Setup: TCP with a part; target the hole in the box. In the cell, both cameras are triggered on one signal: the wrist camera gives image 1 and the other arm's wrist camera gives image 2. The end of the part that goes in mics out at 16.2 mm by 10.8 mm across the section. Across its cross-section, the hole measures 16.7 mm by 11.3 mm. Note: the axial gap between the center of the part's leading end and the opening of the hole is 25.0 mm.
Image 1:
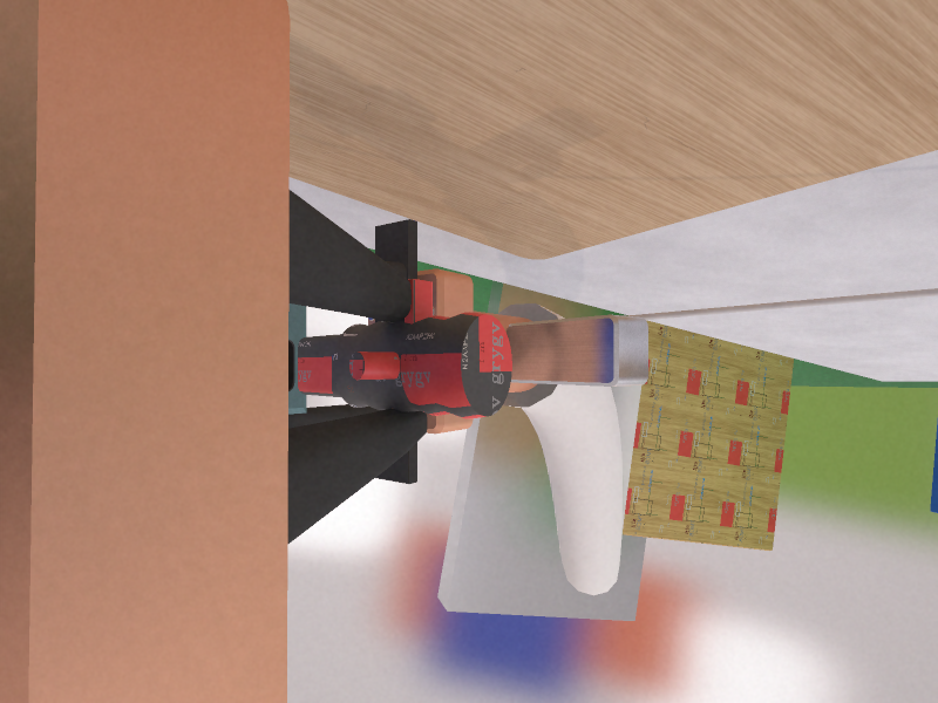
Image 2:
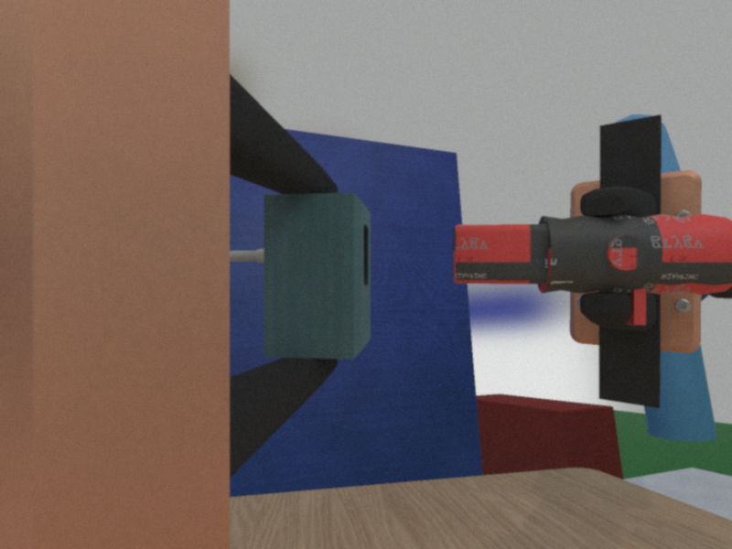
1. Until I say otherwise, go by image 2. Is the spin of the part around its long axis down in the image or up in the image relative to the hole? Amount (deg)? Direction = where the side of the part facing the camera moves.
0.0°

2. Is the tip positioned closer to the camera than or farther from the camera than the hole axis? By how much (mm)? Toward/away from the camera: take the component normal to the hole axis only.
0 mm

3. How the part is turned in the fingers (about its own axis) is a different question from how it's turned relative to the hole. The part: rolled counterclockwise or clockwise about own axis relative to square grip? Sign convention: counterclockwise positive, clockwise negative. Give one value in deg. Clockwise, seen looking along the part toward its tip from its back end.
0.0
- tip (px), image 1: [314, 365]
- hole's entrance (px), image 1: [276, 365]
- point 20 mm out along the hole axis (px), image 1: [306, 365]
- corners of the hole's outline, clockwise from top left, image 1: [259, 338], [293, 340], [293, 391], [258, 392]
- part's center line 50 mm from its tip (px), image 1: [424, 365]
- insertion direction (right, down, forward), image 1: [-0.69, 0.01, 0.72]
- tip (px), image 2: [454, 254]
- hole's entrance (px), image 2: [366, 255]
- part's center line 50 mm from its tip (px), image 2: [642, 254]
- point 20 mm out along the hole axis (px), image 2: [436, 254]
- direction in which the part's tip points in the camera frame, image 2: [-0.99, 0.00, 0.11]
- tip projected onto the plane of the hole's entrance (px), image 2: [366, 255]
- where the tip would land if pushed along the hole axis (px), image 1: [277, 365]
